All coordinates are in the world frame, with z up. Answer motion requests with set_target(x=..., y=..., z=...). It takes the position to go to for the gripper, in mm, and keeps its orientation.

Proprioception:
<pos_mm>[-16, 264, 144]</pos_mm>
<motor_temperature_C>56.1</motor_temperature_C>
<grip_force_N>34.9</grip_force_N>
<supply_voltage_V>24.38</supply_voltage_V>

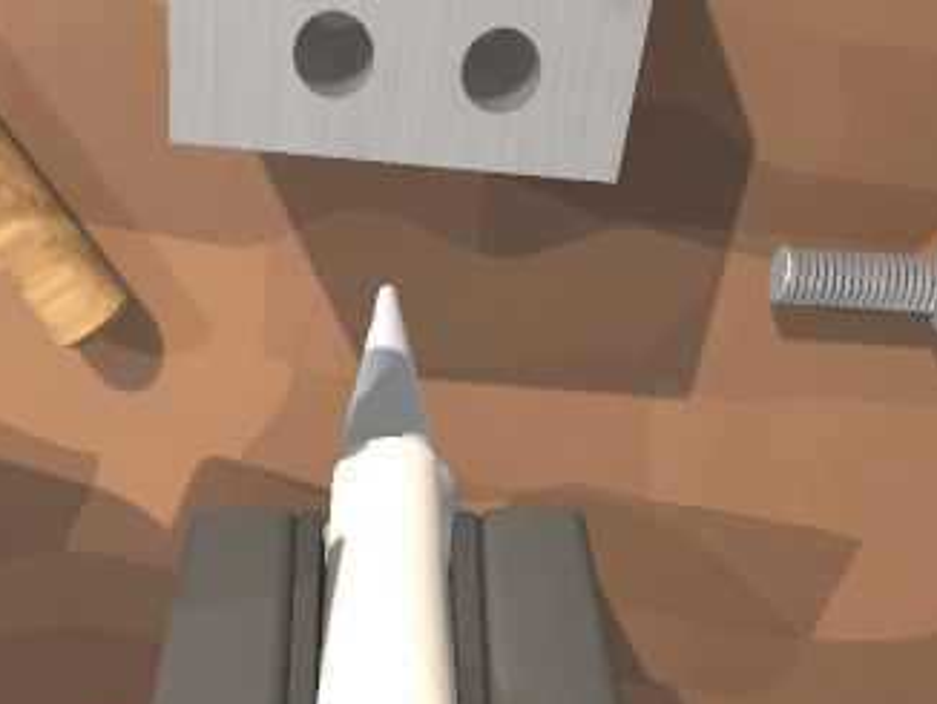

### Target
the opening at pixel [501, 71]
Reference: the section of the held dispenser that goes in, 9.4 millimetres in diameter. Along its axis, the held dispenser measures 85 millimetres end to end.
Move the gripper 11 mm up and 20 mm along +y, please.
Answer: set_target(x=-16, y=284, z=155)
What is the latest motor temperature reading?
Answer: 56.1 C
